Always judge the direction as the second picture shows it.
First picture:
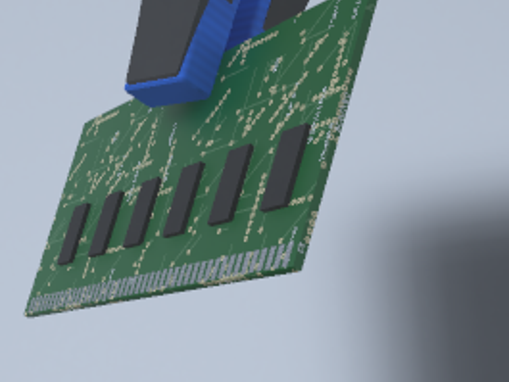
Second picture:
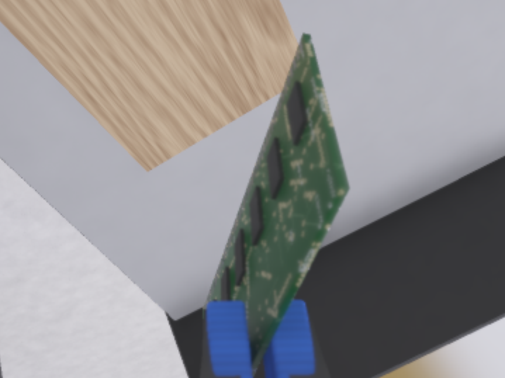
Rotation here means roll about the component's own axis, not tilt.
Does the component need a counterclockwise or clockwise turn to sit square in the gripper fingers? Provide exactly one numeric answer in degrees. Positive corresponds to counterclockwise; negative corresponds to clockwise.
12
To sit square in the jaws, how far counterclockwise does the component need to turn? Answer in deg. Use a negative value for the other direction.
12
